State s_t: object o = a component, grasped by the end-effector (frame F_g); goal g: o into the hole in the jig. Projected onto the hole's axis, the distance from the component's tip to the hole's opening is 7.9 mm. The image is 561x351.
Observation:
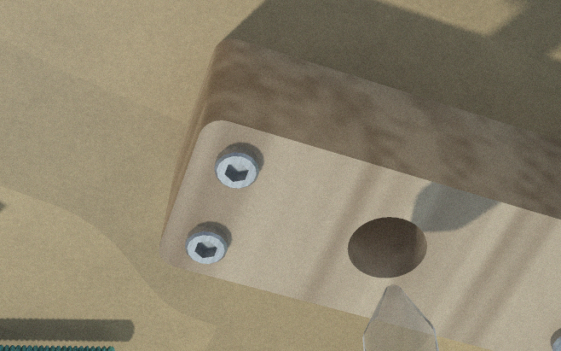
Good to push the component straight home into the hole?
Yes. It's lined up and straight, so slide it straight in.
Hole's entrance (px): (387, 248)
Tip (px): (393, 291)
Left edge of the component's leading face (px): (384, 292)
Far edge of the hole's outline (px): (391, 277)
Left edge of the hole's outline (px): (347, 253)
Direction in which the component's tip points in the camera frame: [0.00, -0.52, 0.85]
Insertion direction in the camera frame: [0.00, -0.52, 0.86]
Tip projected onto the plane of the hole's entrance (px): (387, 247)
